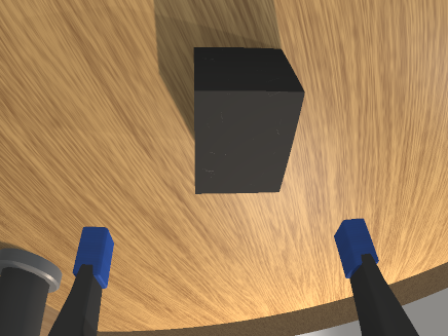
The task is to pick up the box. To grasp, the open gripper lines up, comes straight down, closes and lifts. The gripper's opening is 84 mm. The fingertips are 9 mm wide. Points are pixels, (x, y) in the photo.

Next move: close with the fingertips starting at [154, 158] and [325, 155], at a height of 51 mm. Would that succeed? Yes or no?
No
